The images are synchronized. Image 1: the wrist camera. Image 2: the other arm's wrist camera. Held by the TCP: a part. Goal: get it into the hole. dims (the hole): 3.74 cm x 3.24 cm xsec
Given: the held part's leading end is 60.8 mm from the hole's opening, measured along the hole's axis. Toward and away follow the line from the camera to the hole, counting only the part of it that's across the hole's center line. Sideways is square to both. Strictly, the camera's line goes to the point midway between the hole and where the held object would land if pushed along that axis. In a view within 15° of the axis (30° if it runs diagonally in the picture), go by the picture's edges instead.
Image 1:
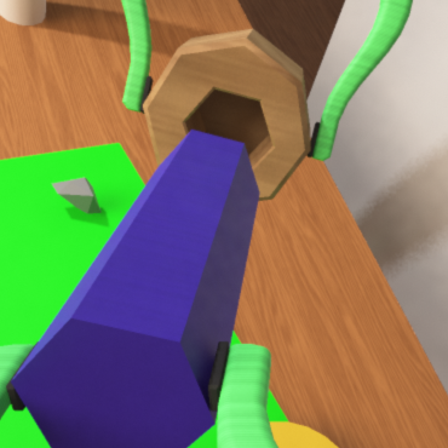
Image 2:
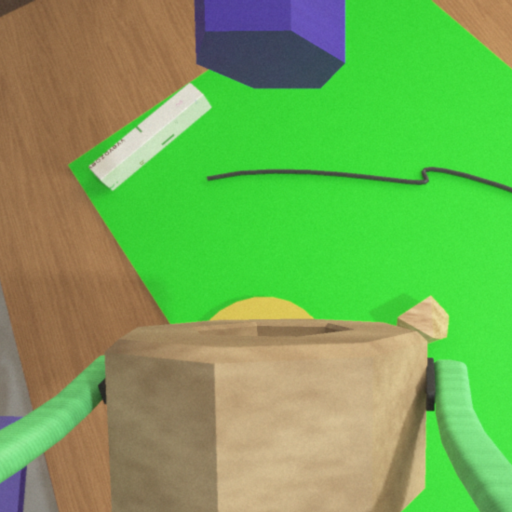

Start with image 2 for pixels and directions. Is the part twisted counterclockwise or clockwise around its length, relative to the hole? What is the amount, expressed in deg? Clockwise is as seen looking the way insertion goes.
0°
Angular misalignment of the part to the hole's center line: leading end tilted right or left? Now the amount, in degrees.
0°
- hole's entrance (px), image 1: (229, 134)
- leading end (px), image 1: (209, 180)
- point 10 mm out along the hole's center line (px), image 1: (226, 141)
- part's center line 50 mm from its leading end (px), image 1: (185, 237)
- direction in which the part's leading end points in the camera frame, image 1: [0.00, -0.50, 0.87]
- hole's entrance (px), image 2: (273, 328)
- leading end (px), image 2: (270, 63)
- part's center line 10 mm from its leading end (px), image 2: (269, 17)
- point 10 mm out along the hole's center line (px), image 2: (273, 286)
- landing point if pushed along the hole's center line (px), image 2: (273, 328)
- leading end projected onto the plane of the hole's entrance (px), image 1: (229, 135)
